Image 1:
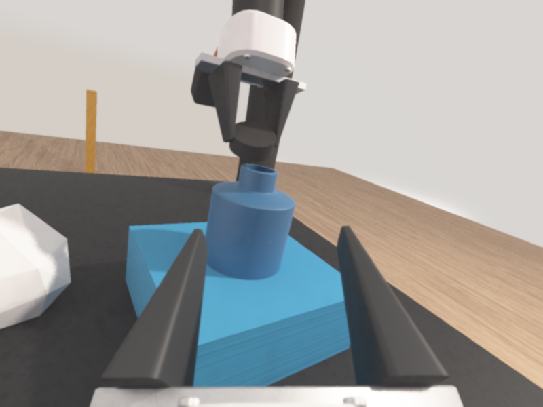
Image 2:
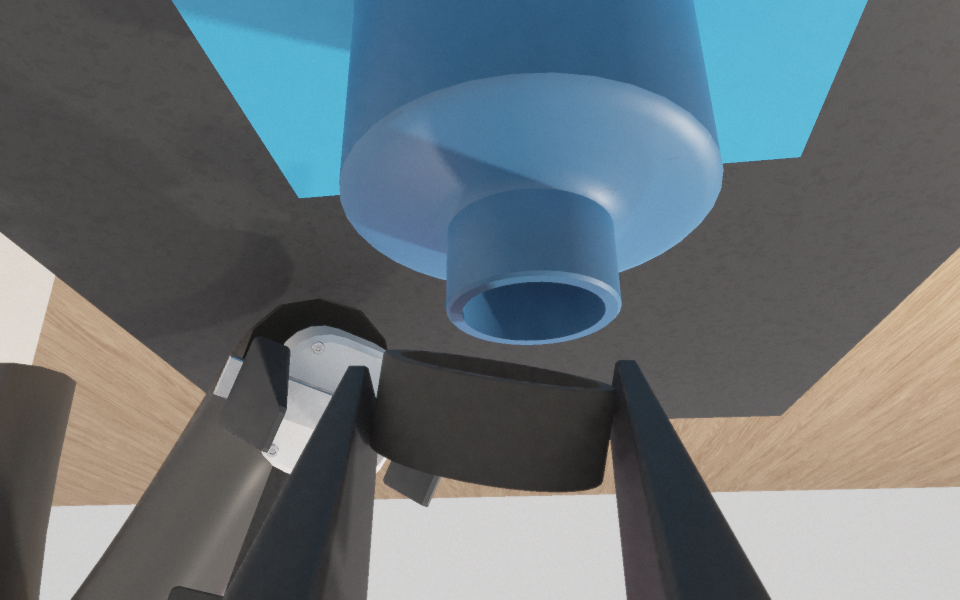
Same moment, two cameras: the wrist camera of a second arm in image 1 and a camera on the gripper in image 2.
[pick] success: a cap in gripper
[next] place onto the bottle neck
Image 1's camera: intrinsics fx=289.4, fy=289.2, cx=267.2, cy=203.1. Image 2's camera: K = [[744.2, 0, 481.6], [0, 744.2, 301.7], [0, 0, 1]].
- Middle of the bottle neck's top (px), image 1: (259, 168)
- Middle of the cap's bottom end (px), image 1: (250, 148)
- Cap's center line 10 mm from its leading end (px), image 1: (253, 137)
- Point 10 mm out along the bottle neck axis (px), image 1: (262, 156)
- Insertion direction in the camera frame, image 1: [-0.20, 0.94, 0.29]
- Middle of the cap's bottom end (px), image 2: (500, 368)
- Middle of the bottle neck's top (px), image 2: (533, 313)
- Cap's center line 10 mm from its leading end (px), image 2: (489, 433)
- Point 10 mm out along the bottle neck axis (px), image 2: (535, 368)
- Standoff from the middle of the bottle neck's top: 13.7 mm
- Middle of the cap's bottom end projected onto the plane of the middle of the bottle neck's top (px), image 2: (498, 288)
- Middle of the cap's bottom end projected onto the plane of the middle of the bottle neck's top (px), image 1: (247, 164)
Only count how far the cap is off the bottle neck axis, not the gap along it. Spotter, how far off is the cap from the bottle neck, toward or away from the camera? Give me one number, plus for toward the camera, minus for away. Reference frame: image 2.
+10.6 mm
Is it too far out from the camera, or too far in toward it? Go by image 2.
Too far in toward the camera, 10.6 mm.
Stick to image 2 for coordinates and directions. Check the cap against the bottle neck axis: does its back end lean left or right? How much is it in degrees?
11 degrees left
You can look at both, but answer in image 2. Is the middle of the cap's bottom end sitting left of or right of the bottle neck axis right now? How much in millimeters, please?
5.7 mm left
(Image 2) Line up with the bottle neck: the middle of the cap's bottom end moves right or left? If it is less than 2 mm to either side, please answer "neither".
Right
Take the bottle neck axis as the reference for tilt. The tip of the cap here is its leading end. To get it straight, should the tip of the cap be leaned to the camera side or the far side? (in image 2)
Lean it 24° to the far side.
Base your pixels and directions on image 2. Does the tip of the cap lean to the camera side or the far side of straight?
It leans to the camera side, by 24°.
